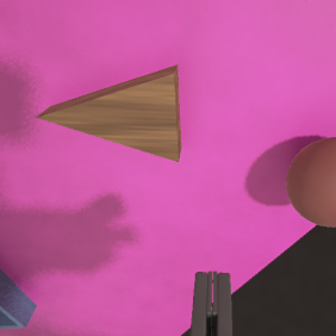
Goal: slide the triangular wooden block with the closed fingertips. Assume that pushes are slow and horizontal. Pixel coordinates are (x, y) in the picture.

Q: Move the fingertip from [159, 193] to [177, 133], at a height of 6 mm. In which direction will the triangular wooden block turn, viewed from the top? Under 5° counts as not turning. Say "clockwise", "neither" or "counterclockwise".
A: counterclockwise

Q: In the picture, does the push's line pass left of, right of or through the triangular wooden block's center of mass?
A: Right of it

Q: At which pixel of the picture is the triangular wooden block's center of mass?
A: [133, 114]

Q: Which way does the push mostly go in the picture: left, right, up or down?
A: up
